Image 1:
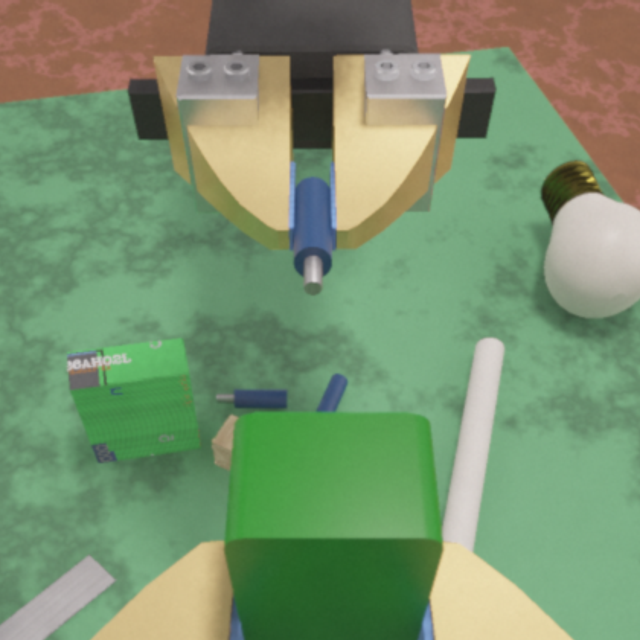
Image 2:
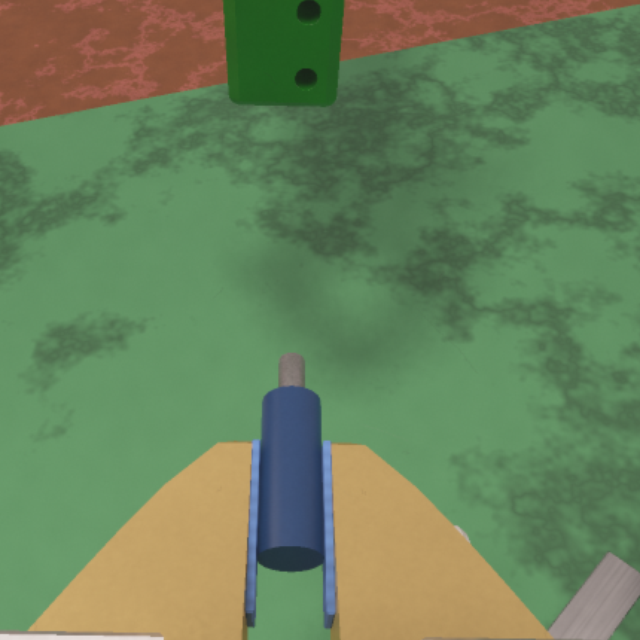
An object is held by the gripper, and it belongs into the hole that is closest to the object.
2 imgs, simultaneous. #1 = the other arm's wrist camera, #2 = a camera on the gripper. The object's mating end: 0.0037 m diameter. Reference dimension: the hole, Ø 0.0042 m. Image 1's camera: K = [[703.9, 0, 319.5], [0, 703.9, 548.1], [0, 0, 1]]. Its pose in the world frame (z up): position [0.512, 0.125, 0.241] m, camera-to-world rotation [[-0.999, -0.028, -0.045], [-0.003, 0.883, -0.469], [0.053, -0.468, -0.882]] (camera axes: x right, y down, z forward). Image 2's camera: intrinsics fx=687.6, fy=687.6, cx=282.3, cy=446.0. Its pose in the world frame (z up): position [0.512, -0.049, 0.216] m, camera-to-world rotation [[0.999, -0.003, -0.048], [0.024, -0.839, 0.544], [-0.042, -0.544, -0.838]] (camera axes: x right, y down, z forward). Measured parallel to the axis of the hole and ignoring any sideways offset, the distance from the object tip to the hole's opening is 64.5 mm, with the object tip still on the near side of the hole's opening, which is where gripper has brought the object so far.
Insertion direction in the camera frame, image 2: [0.02, -0.87, 0.49]
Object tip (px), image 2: [291, 360]
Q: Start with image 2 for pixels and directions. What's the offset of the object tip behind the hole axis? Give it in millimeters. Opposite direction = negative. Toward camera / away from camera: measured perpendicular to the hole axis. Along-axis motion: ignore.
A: 0
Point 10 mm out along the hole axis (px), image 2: [305, 113]
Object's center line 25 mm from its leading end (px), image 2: [290, 522]
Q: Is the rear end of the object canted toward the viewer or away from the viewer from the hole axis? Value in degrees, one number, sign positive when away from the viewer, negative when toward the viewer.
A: -2
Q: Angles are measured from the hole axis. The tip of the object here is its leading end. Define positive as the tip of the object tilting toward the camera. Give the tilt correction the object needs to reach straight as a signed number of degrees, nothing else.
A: 2
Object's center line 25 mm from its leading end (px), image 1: [312, 208]
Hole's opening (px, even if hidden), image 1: [299, 570]
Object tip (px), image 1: [313, 288]
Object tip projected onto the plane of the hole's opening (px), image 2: [296, 80]
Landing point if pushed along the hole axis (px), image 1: [310, 571]
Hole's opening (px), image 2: [306, 79]
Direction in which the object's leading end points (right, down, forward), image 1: [0.01, 0.87, -0.49]
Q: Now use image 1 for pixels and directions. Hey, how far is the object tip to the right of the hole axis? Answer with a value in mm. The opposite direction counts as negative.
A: 2
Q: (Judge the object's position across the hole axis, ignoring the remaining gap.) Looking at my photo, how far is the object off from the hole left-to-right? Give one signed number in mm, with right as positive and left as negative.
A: +2 mm
